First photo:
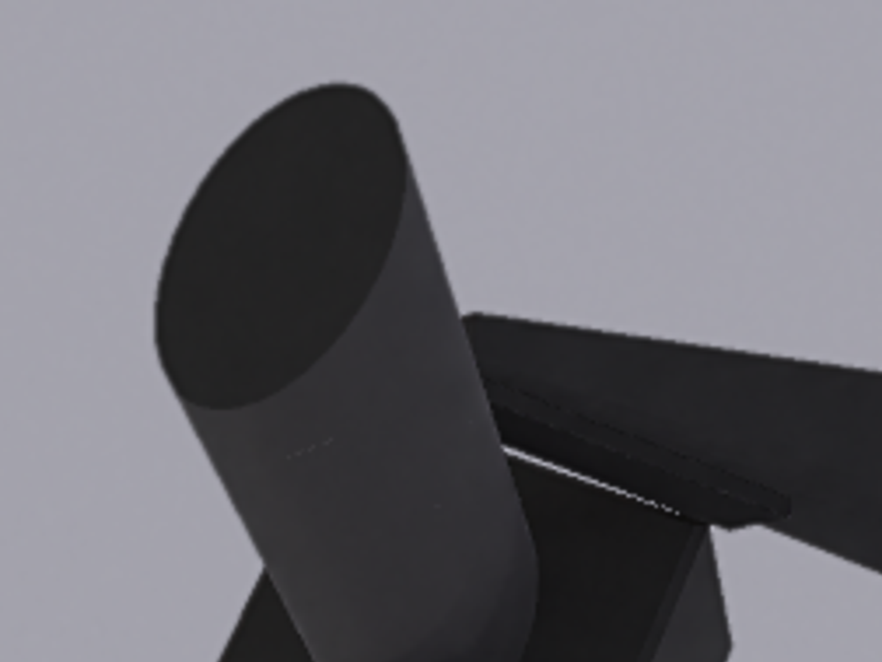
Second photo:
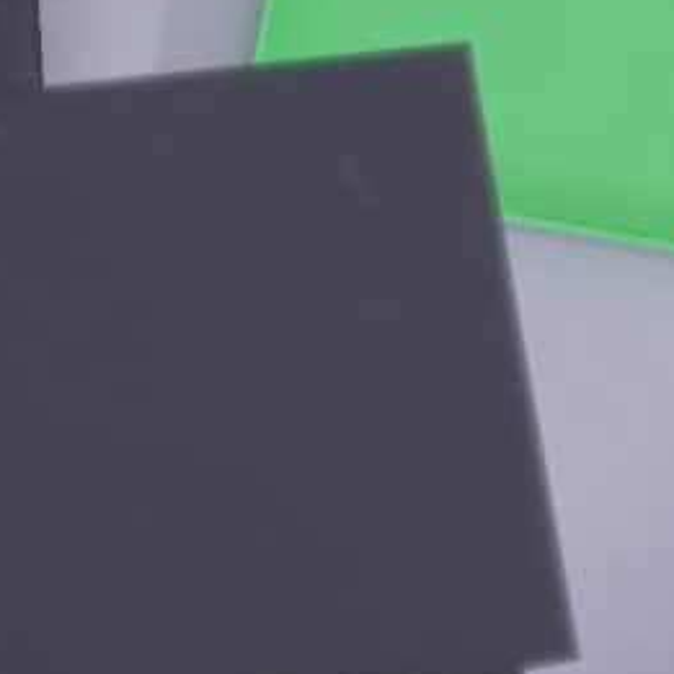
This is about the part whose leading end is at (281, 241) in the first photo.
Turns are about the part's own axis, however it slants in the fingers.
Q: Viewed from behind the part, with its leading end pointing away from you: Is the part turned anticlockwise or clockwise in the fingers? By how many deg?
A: 9° anticlockwise
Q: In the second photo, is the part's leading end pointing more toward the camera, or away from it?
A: Away
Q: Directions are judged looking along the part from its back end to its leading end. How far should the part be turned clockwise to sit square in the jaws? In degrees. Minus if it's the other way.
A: 9
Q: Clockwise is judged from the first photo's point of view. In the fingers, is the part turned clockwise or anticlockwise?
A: Clockwise
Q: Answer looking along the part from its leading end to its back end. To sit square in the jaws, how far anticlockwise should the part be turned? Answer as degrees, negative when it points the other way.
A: 9
